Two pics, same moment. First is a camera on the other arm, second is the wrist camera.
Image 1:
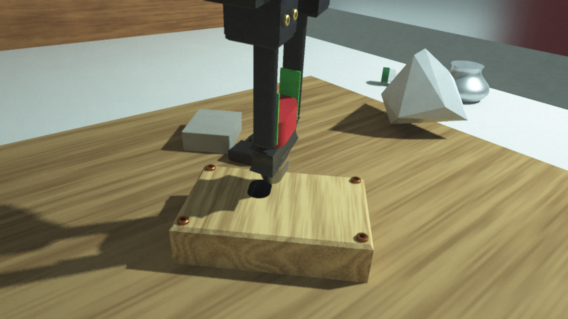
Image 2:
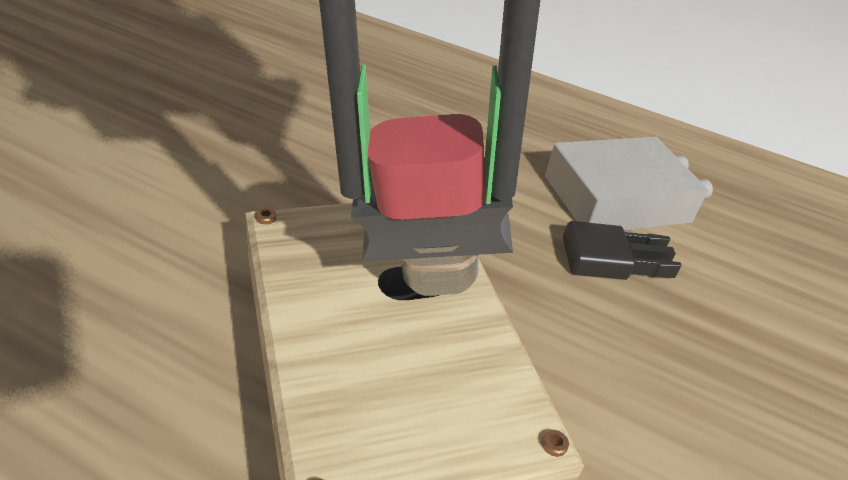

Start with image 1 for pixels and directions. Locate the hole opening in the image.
[259, 188]

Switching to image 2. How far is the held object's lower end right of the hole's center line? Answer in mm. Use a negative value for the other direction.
7.3

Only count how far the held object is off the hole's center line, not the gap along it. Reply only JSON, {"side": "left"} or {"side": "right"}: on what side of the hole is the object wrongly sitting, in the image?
{"side": "right"}

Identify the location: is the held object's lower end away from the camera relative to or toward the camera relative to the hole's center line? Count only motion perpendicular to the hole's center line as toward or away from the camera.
toward

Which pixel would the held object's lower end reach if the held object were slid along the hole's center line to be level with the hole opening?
[437, 300]

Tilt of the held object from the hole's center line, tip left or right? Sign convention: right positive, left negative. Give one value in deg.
12.0

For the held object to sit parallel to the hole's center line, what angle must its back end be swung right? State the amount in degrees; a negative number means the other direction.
12.0

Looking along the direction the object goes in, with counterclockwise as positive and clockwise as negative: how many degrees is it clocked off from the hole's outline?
-17.3°

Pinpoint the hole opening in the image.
[414, 281]

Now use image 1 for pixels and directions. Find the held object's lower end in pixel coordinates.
[274, 173]

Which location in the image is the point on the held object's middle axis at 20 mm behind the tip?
[275, 147]

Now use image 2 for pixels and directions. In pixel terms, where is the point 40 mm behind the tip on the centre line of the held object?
[427, 161]

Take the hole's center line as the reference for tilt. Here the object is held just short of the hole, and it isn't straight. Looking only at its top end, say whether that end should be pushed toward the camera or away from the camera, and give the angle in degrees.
Away from the camera, 6.5°

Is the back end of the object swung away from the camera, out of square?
No

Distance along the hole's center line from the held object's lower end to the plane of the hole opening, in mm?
8.0 mm

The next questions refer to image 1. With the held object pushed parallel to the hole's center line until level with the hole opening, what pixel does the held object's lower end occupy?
[274, 185]

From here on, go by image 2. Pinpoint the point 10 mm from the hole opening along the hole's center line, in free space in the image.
[418, 255]

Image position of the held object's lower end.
[441, 279]

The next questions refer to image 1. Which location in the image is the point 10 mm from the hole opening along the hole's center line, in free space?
[260, 173]
